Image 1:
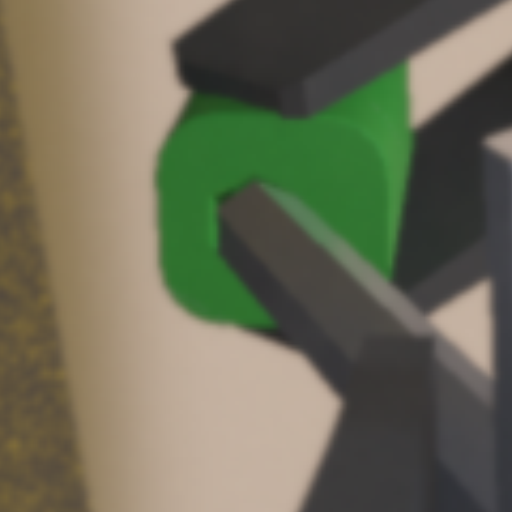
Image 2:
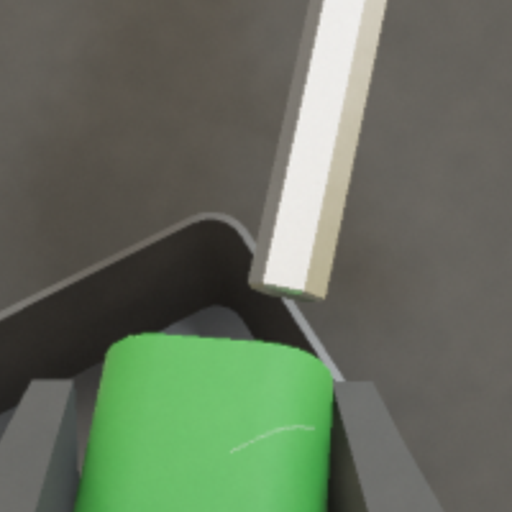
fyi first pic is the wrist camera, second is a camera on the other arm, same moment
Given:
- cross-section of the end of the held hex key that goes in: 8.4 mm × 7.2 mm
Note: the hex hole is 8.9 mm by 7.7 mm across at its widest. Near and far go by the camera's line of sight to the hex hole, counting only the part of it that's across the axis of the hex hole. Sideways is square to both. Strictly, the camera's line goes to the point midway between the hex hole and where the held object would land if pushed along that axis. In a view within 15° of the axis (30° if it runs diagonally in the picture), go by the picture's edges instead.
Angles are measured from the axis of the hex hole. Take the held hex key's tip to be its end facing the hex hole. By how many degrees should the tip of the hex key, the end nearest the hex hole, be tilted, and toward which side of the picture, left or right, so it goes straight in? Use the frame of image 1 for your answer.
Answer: 19.3° to the right
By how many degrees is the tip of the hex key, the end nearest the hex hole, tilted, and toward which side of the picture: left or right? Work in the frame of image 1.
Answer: 19.3° to the left
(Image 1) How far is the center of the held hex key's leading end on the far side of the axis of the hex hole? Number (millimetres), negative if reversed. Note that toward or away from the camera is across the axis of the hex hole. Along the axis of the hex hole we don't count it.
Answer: -5.3
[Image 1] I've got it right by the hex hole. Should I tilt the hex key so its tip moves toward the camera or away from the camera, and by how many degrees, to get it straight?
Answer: Tip toward the camera, 15.7°
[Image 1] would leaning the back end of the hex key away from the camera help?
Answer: yes
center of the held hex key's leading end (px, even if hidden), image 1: (256, 224)
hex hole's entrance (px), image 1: (254, 221)
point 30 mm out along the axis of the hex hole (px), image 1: (197, 382)
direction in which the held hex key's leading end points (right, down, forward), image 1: [-0.40, -0.16, 0.90]
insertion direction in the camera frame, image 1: [0.00, -0.31, 0.95]
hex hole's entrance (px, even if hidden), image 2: (226, 397)
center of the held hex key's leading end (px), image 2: (285, 295)
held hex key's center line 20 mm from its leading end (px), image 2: (323, 116)
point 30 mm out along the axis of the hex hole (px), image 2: (259, 164)
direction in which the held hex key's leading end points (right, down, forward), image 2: [-0.22, 0.96, -0.17]
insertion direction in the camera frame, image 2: [-0.13, 0.82, -0.56]
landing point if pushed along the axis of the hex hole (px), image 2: (274, 392)
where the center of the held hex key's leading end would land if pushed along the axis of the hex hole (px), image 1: (274, 173)
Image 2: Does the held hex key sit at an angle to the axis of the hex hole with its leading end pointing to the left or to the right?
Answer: left
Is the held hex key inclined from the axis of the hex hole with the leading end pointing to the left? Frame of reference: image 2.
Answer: yes
